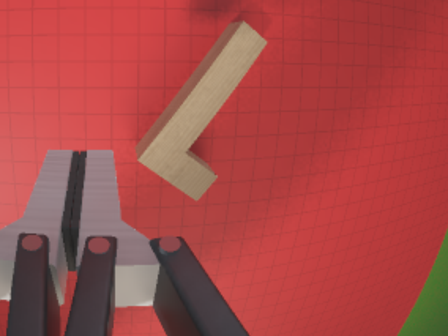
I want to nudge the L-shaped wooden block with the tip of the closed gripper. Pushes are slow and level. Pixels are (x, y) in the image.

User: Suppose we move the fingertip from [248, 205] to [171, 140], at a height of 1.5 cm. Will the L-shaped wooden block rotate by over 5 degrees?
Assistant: Yes.
